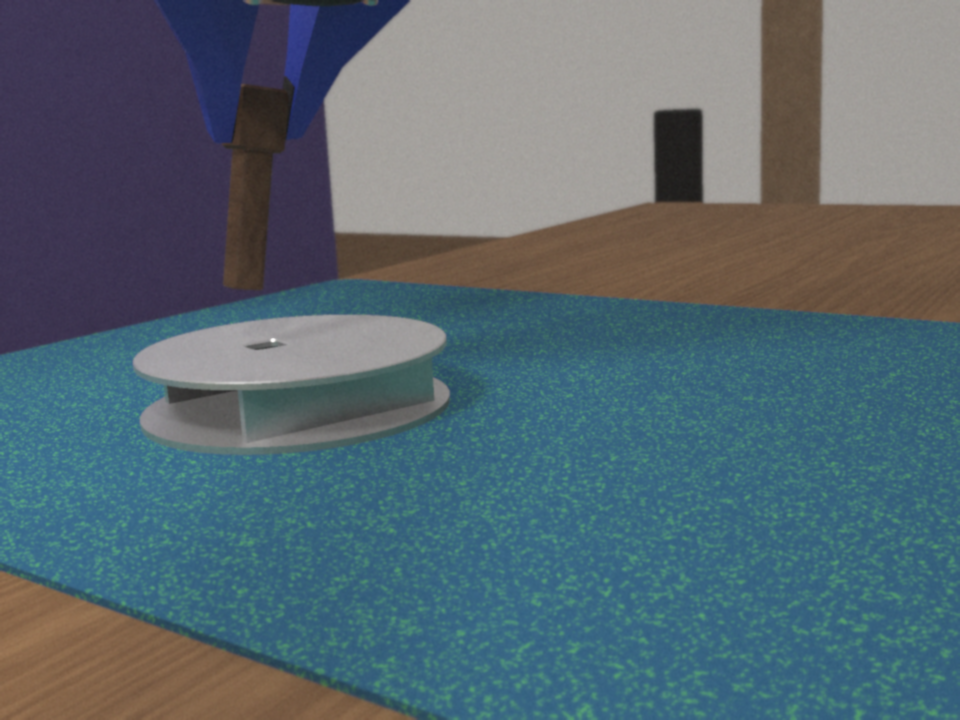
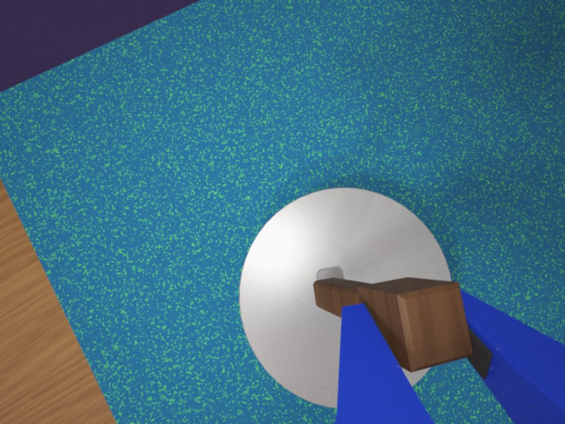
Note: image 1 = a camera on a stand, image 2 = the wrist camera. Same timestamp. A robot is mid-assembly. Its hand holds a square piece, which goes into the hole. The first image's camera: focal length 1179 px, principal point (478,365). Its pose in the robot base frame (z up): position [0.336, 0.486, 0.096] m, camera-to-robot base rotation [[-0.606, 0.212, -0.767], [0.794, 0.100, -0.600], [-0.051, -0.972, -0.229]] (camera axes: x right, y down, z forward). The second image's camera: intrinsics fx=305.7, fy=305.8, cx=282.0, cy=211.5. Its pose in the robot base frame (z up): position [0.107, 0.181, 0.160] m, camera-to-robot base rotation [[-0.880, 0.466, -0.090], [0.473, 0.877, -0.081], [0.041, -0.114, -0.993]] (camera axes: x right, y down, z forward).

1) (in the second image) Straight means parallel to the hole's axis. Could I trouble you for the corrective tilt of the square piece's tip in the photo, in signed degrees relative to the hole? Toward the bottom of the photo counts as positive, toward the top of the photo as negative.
-2°

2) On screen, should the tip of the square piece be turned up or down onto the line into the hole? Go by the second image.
up

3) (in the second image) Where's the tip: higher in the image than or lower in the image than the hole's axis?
lower

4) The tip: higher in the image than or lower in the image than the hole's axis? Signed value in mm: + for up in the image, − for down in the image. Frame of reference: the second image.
-1.9

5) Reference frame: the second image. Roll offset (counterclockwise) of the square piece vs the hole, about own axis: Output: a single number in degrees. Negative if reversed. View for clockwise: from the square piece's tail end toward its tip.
-3

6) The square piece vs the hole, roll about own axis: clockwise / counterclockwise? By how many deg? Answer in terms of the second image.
clockwise, 3°

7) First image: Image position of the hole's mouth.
(265,344)

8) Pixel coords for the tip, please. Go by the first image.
(243,288)

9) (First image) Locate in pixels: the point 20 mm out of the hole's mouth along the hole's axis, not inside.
(260,281)

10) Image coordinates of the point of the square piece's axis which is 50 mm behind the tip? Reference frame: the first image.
(254,124)

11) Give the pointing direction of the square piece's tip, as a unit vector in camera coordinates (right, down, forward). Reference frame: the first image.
[-0.10, 0.99, 0.13]

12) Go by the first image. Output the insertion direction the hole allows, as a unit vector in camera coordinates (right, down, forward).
[0.05, 0.97, 0.23]

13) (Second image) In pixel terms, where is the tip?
(326,292)

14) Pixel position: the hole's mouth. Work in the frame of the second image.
(331,281)

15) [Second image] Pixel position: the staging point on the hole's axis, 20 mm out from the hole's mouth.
(342,287)

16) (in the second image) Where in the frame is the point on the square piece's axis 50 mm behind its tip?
(404,316)

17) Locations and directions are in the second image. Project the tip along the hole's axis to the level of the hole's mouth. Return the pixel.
(318,286)

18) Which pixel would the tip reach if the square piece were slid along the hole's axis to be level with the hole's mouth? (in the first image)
(248,347)

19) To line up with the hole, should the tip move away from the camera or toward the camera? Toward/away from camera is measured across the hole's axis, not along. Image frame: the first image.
away

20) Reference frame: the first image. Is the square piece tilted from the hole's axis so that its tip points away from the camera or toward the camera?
toward

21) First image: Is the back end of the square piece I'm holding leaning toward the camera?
No.
